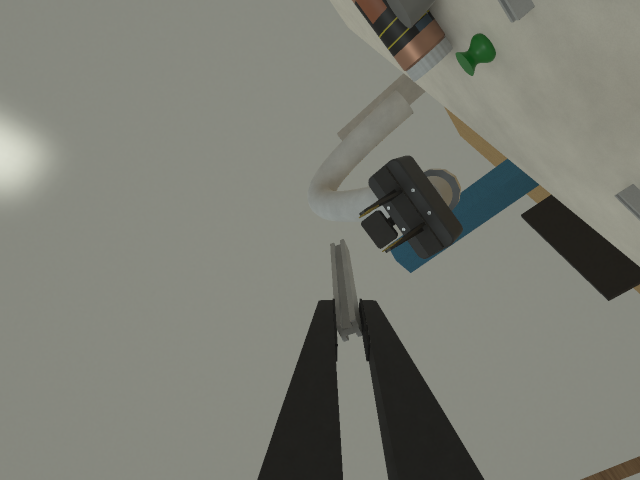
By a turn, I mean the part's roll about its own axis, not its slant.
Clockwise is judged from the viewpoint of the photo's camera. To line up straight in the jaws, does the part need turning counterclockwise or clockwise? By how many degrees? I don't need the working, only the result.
clockwise, 23.5°

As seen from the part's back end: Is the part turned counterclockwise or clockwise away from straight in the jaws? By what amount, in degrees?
counterclockwise, 23.5°

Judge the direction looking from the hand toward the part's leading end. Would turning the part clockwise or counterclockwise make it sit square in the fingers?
clockwise

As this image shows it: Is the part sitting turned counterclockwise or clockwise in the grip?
counterclockwise
